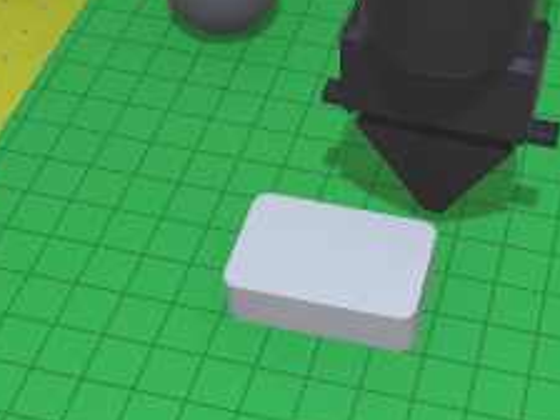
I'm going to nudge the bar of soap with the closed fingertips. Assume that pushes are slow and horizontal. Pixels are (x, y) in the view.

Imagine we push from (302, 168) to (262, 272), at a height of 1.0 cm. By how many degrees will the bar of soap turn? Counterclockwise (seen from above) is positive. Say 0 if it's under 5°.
36
